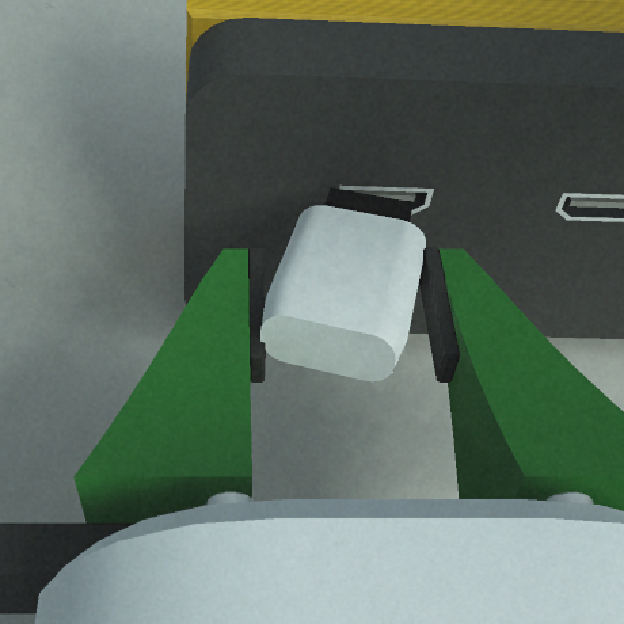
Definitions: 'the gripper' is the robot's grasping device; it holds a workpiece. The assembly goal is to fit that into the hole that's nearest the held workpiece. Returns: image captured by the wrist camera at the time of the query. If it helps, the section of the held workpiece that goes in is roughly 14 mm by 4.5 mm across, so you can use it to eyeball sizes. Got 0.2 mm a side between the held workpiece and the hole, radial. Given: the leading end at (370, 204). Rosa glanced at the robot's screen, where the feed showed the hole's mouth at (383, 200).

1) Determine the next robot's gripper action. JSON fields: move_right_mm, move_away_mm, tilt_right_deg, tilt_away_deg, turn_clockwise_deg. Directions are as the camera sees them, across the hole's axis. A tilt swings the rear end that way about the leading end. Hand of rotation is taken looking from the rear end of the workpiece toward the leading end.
{"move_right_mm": 2.4, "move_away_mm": 3.2, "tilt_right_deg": 14, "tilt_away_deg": 15, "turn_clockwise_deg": 3}
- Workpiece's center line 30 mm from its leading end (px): (335, 318)
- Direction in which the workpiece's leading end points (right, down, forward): [0.28, -0.54, 0.79]
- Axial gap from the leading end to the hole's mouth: 3.5 mm
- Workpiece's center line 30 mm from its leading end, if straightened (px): (391, 352)
